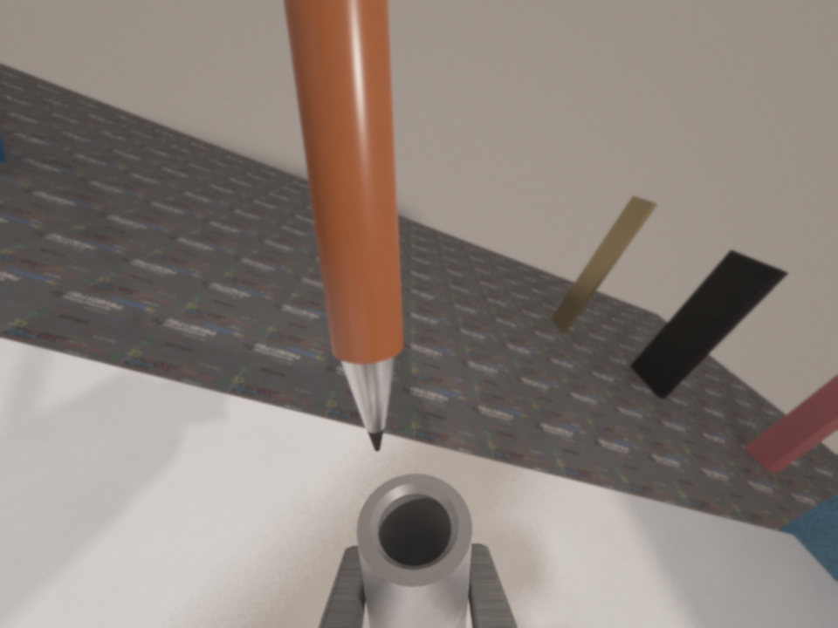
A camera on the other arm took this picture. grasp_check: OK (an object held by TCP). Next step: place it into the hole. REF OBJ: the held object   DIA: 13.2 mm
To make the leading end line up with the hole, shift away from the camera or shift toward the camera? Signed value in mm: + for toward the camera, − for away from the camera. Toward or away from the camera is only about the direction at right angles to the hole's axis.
7

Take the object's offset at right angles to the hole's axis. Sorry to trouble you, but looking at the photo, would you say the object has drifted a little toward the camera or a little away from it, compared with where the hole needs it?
away

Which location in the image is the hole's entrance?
(414, 521)

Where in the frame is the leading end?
(377, 449)

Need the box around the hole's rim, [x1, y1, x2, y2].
[377, 489, 451, 561]

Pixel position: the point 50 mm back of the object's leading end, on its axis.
(356, 213)

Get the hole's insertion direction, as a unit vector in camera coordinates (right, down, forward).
[0.02, 0.92, 0.40]

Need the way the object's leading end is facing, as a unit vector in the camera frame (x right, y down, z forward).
[0.02, 0.92, 0.40]

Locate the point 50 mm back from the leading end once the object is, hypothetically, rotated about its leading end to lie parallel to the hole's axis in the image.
(356, 213)

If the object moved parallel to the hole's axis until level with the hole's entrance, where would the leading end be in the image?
(381, 495)
